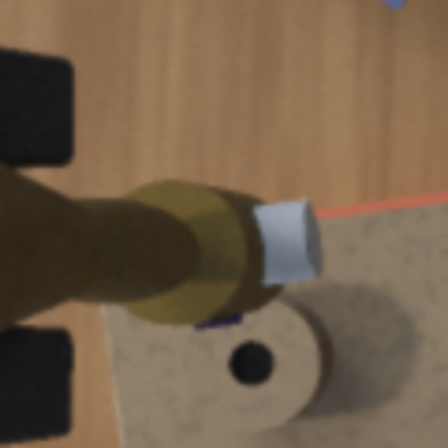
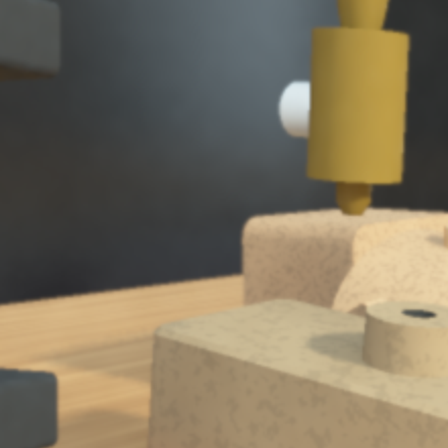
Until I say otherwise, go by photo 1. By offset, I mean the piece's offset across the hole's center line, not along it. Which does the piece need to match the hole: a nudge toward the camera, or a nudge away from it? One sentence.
It needs a nudge away from the camera.
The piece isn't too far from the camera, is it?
No, it isn't.
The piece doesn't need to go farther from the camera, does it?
Yes, it does.
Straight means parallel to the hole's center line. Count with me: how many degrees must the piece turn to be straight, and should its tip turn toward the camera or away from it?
3 degrees, toward the camera.
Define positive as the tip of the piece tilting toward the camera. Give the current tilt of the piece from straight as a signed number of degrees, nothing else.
-3
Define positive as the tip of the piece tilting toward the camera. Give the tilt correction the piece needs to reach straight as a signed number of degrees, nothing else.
3
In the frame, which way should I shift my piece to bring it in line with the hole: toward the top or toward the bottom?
bottom
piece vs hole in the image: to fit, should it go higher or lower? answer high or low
low
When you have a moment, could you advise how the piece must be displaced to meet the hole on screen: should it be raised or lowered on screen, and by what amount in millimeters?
Lowered, 12 mm
